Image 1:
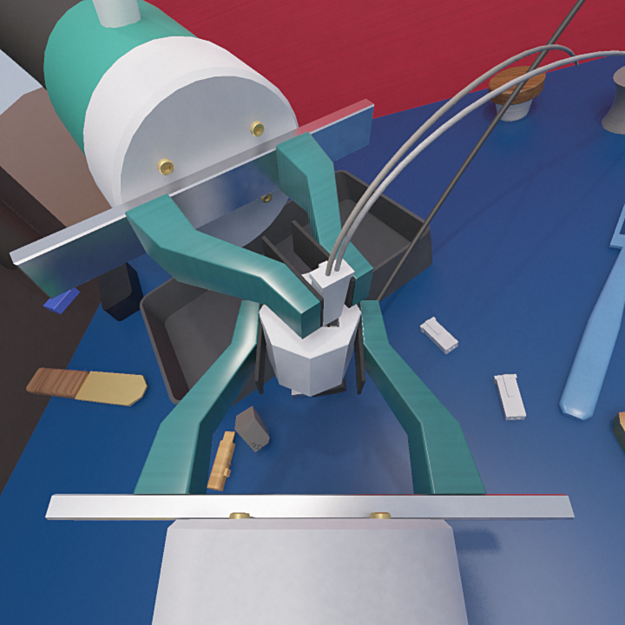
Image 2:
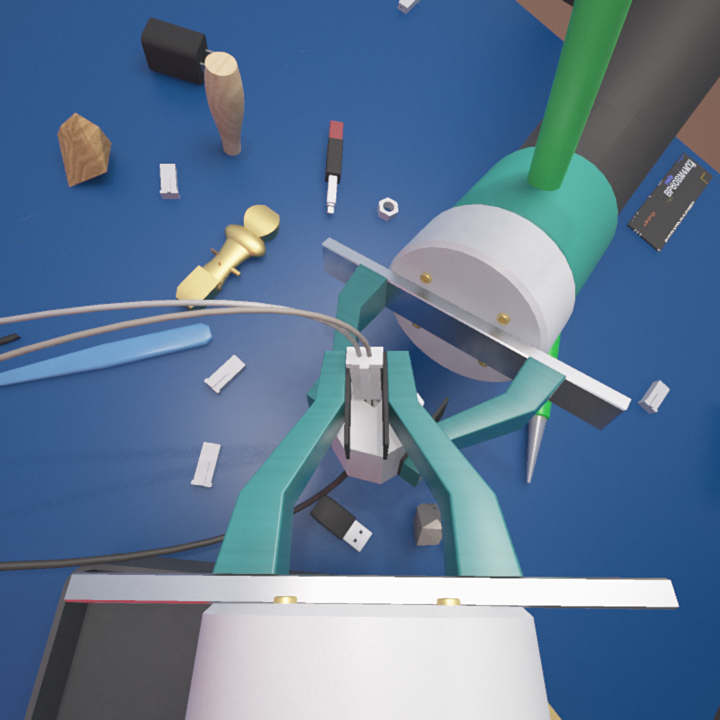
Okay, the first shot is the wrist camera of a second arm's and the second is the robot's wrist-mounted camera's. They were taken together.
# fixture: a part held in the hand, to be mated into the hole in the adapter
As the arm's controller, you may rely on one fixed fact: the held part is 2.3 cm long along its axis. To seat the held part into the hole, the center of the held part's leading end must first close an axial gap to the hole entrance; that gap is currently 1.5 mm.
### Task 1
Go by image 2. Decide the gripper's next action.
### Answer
Swing the part's back end 3° right and 2° toward the camera, pivoting on its leading end. Turn it 34° clockwise, as seen from its back end. Then guide it straight in.
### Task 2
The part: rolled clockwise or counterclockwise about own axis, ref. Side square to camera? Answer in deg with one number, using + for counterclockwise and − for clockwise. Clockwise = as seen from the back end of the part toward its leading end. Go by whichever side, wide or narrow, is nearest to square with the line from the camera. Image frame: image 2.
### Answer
-8
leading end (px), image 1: [324, 316]
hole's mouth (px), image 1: [324, 319]
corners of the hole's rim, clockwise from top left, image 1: [309, 311], [338, 311], [339, 327], [309, 327]
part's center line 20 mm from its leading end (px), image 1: [331, 278]
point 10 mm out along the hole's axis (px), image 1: [325, 301]
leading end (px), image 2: [368, 392]
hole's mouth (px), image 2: [368, 394]
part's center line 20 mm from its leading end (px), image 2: [365, 360]
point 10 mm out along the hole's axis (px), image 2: [368, 380]
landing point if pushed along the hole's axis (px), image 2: [368, 394]
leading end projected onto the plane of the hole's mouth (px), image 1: [324, 319]
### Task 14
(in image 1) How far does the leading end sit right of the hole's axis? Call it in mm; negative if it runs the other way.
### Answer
0
